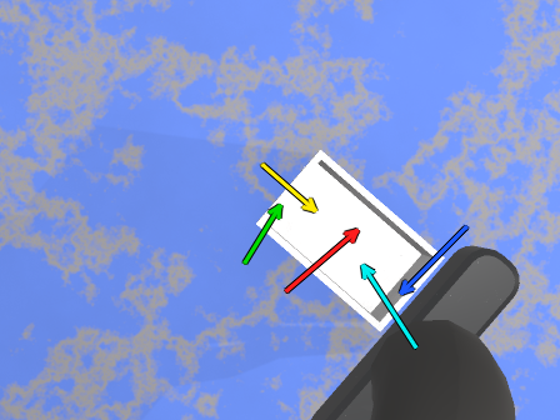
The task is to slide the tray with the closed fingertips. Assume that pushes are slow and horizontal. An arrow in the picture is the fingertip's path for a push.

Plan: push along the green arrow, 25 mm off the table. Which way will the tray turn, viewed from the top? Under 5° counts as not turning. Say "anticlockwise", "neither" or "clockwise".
clockwise

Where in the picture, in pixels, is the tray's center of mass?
(346, 239)

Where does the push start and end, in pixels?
From (245, 262) to (279, 206)
